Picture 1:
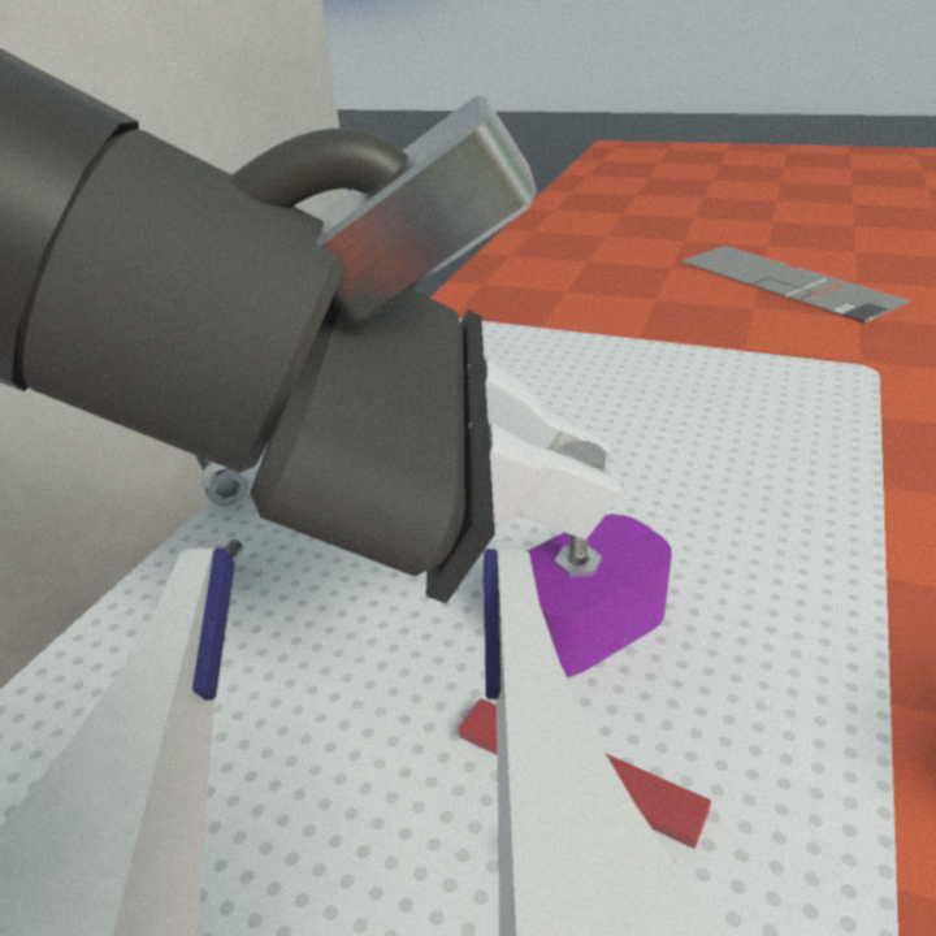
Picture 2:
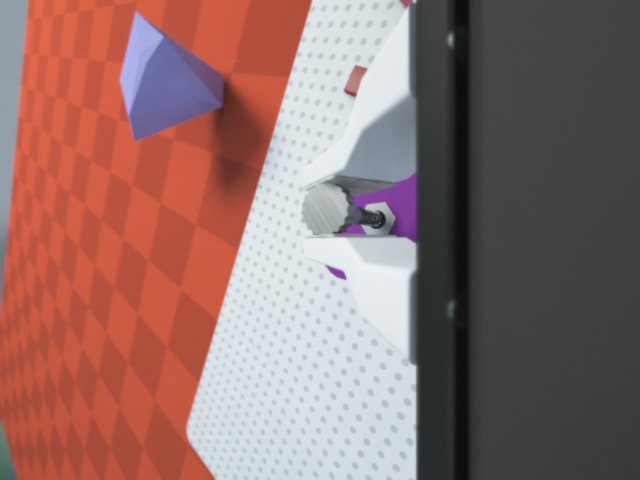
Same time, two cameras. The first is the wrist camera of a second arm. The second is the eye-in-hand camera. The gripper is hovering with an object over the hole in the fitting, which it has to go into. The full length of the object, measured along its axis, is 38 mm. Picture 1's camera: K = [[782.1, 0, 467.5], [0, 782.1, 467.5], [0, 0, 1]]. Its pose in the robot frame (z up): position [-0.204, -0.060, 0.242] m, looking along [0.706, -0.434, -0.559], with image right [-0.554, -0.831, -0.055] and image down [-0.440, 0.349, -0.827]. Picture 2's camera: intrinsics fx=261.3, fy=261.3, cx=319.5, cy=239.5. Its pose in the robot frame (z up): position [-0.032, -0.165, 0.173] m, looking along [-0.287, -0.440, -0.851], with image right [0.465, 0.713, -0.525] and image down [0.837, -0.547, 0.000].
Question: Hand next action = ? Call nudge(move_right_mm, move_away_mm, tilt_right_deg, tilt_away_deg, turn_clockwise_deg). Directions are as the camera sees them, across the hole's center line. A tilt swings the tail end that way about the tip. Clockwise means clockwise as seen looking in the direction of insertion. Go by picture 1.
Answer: nudge(0.1, 0.1, 0, 0, 0)
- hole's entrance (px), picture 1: [578, 558]
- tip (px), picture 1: [578, 552]
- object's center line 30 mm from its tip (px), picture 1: [580, 476]
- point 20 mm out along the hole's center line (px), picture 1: [579, 509]
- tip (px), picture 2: [374, 219]
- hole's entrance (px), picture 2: [376, 219]
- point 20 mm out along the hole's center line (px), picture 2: [356, 215]
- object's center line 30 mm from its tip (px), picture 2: [338, 212]
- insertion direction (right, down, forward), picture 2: [0.53, 0.00, 0.85]
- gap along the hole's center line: 2 mm
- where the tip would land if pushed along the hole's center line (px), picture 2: [376, 219]
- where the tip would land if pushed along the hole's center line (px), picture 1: [577, 558]
